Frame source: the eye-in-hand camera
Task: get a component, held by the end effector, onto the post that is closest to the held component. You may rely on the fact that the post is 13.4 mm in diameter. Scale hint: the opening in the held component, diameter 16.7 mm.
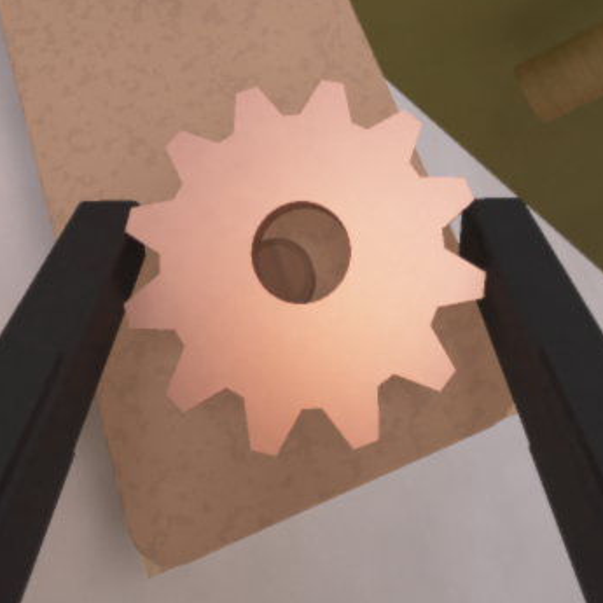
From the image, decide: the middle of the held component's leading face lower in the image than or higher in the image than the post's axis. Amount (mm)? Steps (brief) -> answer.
Leading end at (304, 256), post at (276, 275)
Gap along the axis ≈ 1.5 mm
Pushed straight on, it lands at (304, 256)
Its miss has a component of 18.0 px toward the top of the picture
Scale that way ≈ 5.82 px/mm
Offset = 18.0 / 5.82 = 3.1 mm
Answer: higher, 3.1 mm
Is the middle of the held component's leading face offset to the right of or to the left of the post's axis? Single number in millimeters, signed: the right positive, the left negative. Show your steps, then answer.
Leading end at (304, 256), post at (276, 275)
Gap along the axis ≈ 1.5 mm
Pushed straight on, it lands at (304, 256)
Its miss has a component of 28.1 px to the right
Scale that way ≈ 5.6 px/mm
Offset = 28.1 / 5.6 = 5.0 mm
Answer: 5.0
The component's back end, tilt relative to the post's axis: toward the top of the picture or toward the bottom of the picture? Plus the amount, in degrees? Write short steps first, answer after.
Leading end at (304, 256)
10 mm back along its center line: (300, 250)
If it were straight, that would be at (302, 250)
The difference has a component of 0.0 px toward the bottom of the picture
At about 6.28 px/mm, that's 0.0 / 6.28 = 0.0 mm
Its back end leans asin(0.0 / 10) = 0° that way
Answer: 0°
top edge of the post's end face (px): (277, 245)
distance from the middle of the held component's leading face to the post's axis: 5.9 mm
